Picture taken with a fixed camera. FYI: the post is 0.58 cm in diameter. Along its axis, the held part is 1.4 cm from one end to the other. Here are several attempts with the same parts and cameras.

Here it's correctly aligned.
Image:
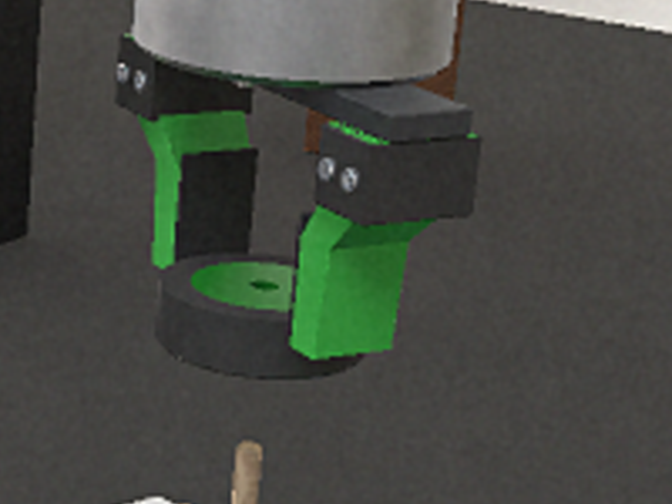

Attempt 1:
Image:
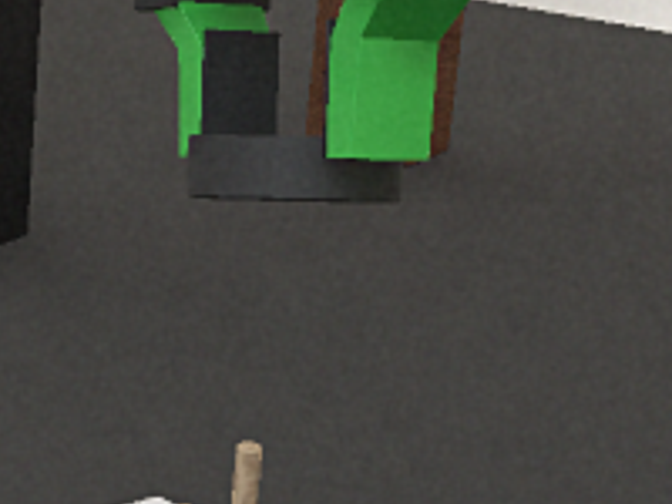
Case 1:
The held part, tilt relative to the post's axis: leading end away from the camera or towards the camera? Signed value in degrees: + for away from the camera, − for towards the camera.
-15
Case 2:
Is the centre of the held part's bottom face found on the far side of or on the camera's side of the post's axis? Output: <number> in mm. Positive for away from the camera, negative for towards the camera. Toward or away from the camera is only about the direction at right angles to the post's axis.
+2.1
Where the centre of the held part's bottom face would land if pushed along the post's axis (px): (269,444)
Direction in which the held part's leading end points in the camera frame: [-0.02, 1.00, 0.05]

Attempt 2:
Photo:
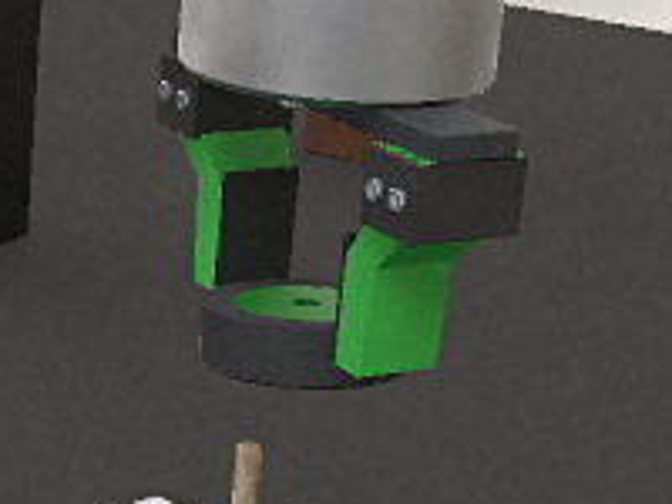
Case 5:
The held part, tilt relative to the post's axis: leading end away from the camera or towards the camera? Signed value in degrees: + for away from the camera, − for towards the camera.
-5
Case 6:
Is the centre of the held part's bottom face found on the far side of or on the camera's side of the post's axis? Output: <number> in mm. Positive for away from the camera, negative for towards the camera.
+1.9
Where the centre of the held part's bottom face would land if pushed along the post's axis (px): (295,447)
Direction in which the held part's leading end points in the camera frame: [-0.01, 0.97, 0.23]

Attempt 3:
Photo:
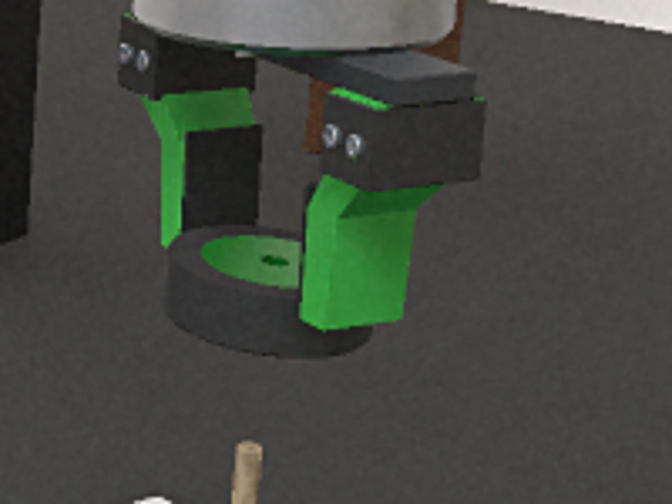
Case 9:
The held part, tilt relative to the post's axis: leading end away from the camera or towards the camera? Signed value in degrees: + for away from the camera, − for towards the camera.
+1
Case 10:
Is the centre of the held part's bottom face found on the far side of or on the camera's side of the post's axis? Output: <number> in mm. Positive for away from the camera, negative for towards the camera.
-1.3
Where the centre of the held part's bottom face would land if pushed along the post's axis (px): (253,448)
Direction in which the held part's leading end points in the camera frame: [-0.10, 0.93, 0.34]

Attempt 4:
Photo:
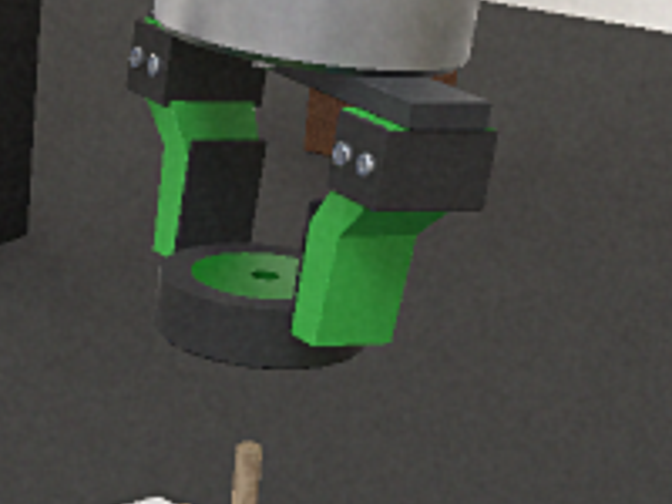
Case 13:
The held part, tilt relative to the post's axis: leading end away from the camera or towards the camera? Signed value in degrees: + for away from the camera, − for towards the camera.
0
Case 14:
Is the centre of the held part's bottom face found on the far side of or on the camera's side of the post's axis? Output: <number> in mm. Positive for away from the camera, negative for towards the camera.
-0.3
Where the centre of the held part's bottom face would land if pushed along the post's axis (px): (249,446)
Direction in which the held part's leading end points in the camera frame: [-0.04, 0.95, 0.32]

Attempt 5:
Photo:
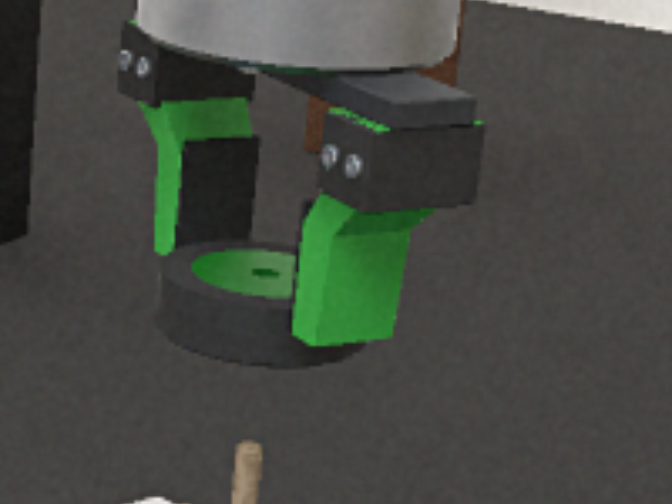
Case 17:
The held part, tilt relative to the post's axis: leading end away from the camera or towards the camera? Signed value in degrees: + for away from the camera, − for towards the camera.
0
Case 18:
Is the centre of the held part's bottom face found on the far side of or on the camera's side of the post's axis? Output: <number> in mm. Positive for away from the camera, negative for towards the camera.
-0.1
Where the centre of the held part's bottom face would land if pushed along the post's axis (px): (249,445)
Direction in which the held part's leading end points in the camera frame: [-0.05, 0.95, 0.32]

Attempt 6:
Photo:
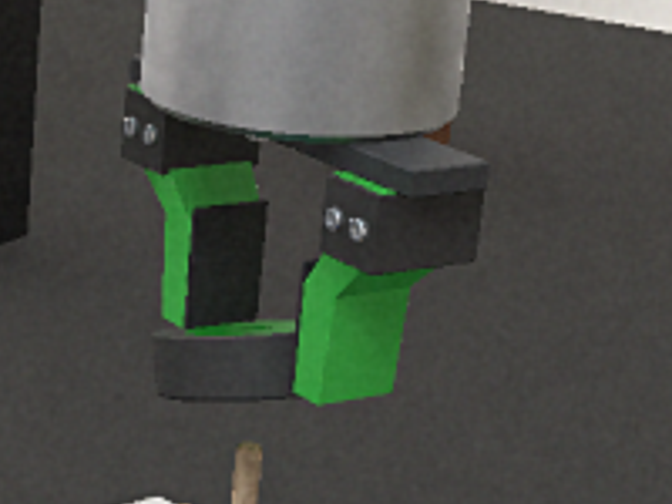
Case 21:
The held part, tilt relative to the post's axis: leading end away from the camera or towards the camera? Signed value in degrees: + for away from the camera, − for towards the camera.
-14
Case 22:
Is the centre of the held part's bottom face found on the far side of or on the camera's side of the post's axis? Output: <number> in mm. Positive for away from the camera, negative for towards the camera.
-1.7
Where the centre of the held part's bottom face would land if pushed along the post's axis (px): (255,449)
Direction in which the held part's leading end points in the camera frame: [0.07, 1.00, 0.06]

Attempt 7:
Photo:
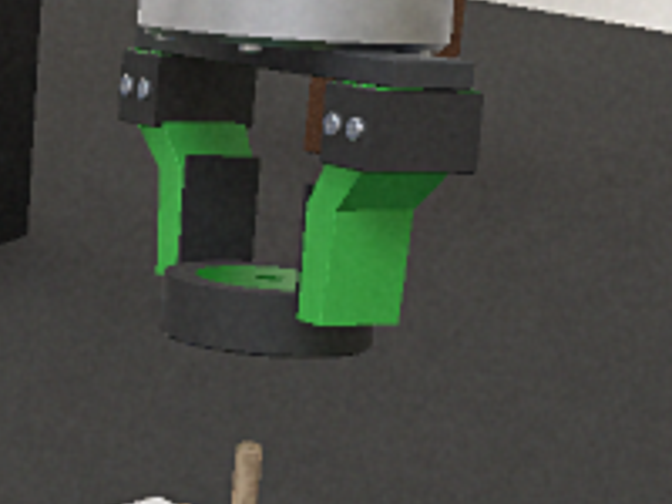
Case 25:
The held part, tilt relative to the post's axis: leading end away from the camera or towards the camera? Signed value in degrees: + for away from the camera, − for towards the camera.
-9
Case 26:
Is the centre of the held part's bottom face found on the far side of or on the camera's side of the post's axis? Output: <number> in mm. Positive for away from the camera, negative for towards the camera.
-0.1
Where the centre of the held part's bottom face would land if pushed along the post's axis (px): (254,446)
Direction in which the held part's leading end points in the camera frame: [-0.06, 0.99, 0.16]
